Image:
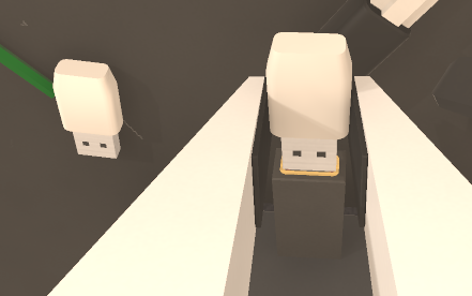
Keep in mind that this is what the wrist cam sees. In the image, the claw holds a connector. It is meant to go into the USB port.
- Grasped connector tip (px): [309, 163]
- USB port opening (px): [309, 164]
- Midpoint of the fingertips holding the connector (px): [309, 103]
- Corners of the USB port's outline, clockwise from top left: [286, 155], [334, 157], [334, 172], [284, 170]
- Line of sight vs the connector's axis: 40°
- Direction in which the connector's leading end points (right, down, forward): [0.00, 0.72, 0.69]
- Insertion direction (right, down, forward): [0.00, 0.72, 0.69]
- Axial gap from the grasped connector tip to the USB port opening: 10.4 mm
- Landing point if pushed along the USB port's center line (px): [310, 191]
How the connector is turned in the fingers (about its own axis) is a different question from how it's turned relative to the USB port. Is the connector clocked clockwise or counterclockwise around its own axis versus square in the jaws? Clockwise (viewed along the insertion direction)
Clockwise
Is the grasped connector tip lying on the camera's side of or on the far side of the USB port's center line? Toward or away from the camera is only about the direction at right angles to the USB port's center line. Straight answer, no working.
Camera's side
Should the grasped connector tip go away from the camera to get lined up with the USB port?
Yes
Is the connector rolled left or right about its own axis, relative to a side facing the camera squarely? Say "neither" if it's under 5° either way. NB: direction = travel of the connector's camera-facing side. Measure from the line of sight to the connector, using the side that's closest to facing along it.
neither
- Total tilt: 0°
